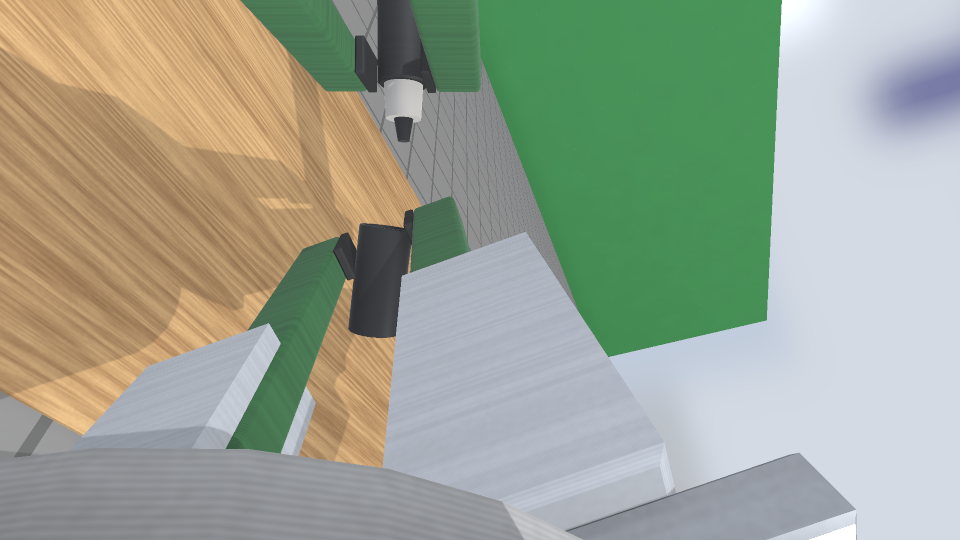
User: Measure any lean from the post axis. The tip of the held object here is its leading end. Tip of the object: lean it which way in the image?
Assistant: Left
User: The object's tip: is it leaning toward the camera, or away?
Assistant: toward
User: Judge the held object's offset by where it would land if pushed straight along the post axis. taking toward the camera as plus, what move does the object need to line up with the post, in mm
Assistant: -2.8 mm
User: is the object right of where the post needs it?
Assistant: no
